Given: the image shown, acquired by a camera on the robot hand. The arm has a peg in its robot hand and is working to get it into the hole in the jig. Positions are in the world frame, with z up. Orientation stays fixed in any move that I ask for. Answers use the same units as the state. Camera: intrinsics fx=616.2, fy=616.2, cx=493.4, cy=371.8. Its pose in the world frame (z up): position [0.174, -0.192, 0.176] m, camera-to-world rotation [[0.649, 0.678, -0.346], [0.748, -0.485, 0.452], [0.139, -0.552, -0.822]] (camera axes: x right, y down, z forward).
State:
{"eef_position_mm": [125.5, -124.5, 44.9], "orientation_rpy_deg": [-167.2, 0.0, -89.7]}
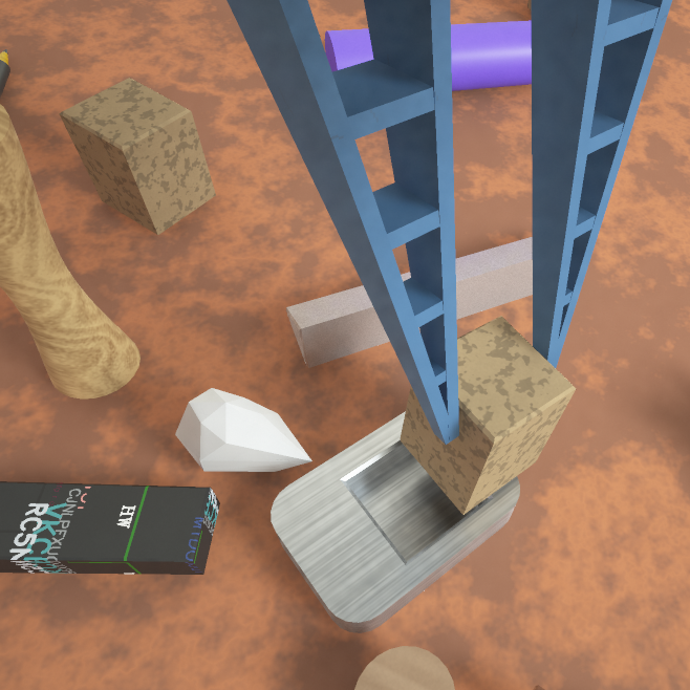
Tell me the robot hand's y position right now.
-124.5

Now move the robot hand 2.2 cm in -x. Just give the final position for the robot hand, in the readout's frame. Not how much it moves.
[103.5, -124.5, 44.9]

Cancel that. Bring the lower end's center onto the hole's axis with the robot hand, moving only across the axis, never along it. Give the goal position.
[124.7, -141.9, 44.9]
